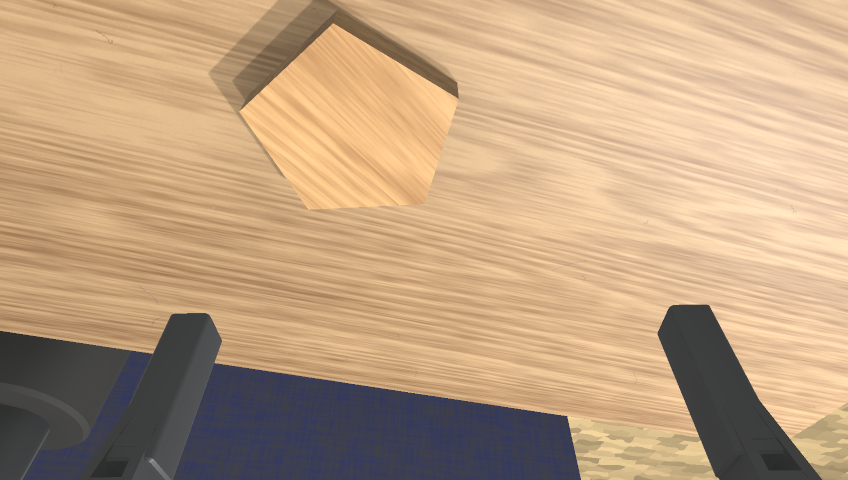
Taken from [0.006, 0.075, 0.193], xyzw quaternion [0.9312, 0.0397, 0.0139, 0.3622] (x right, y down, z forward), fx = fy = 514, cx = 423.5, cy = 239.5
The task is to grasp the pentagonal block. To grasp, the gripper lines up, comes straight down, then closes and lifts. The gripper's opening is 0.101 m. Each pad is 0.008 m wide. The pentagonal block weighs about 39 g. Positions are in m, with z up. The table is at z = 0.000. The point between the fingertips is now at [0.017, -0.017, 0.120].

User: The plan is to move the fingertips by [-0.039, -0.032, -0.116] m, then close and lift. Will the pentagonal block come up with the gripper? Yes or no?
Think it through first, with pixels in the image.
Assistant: Open fingertips: [219, 154] and [452, 149]
Their height above the table: 0.004 m
Way in: clear.
The fingers overlap it by 0.010 m from their tips.
Width at the pads: 0.068 m
Once gripped, the pads press on it about 20° from head-on.
Weight: about 39 g
Center of mass: [355, 127], 0.013 m horizontally from the middle of where it's gripped
The pads can hold that.
Answer: Yes

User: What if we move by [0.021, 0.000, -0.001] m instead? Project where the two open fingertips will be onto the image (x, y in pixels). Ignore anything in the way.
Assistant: [312, 327] and [750, 320]

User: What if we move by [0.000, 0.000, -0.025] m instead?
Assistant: [245, 252] and [629, 244]
